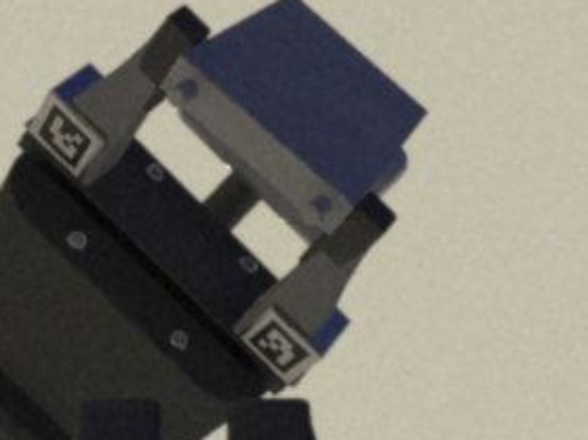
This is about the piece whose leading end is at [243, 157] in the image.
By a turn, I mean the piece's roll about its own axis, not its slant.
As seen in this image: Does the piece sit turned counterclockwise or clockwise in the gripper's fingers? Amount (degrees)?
counterclockwise, 4 degrees
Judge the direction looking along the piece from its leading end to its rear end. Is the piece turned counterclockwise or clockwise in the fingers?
counterclockwise
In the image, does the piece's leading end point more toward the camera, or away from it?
toward
